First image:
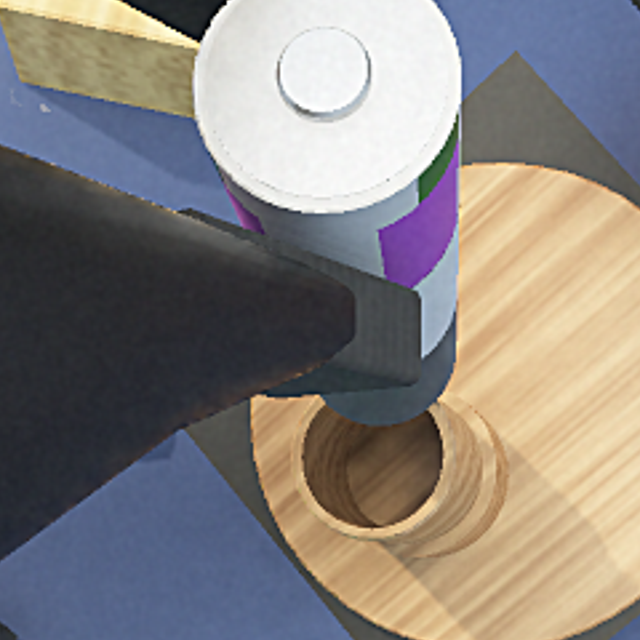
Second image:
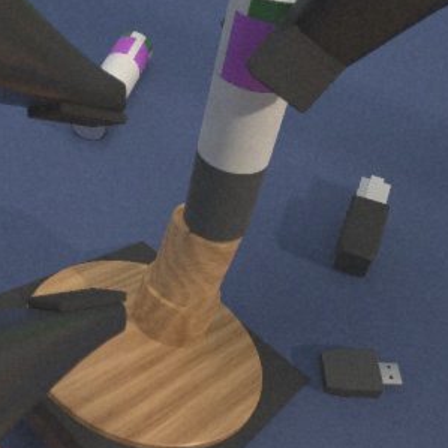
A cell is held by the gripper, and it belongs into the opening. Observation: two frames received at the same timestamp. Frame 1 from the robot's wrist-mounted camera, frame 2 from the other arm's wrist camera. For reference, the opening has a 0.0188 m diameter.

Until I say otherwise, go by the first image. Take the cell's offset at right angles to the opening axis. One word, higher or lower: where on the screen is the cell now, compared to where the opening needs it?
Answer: higher

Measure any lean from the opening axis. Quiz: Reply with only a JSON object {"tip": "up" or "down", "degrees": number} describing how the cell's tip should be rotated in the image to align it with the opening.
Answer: {"tip": "up", "degrees": 6.2}

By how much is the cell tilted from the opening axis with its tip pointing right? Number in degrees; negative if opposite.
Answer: -9.5

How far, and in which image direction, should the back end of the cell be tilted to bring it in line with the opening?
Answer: 9.5° to the left
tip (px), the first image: (380, 352)
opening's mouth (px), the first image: (371, 455)
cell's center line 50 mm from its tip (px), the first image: (344, 175)
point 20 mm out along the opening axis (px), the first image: (330, 440)
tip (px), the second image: (215, 220)
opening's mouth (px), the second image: (208, 223)
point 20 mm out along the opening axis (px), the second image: (231, 166)
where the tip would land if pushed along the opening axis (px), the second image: (205, 244)
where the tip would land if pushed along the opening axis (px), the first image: (395, 363)

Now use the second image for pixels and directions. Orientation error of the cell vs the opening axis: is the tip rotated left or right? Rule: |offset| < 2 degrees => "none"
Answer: right
